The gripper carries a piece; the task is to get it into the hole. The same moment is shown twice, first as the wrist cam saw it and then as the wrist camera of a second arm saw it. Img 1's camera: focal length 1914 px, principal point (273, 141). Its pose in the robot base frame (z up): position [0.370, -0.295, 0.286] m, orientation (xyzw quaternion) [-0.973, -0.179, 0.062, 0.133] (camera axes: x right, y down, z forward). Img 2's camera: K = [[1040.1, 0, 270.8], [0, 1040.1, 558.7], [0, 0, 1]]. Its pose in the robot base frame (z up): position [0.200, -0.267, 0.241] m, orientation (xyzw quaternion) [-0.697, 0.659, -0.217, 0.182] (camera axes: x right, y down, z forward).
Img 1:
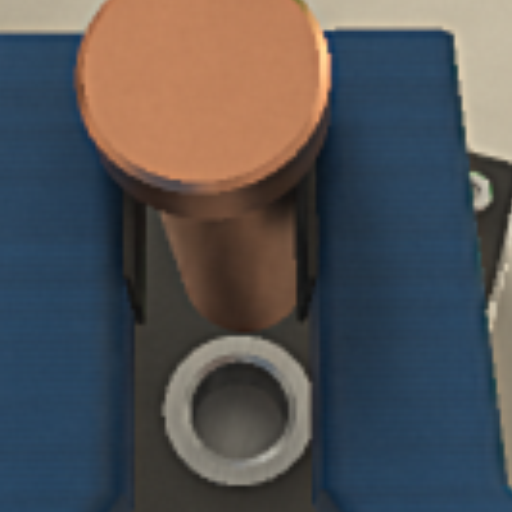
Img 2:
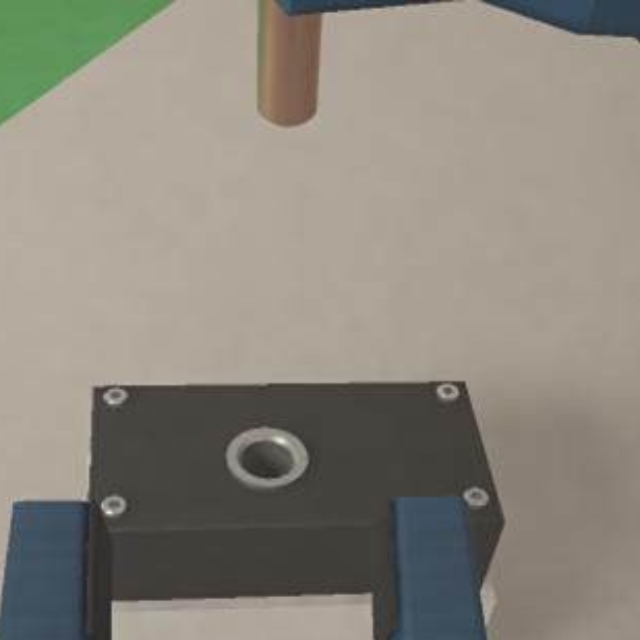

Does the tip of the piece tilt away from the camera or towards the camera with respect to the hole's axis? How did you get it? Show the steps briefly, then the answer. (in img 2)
If it were straight, the piece would be seen about 62° from end-on
It's seen about 57° from end-on
Its tail end leans 62 - 57 = 5° towards the camera, so its tip points away from the camera
=> Away
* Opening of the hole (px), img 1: (239, 409)
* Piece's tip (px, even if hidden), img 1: (245, 275)
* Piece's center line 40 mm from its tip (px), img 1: (207, 98)
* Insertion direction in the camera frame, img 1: [-0.02, 0.26, 0.97]
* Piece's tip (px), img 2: (286, 112)
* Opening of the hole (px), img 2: (267, 456)
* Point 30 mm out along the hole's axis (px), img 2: (275, 347)
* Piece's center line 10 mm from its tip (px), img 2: (288, 51)
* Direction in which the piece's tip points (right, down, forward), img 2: [-0.01, 0.55, 0.83]
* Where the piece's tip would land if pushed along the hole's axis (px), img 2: (262, 457)
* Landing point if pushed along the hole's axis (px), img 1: (238, 400)

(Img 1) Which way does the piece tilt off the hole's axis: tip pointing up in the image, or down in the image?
Down
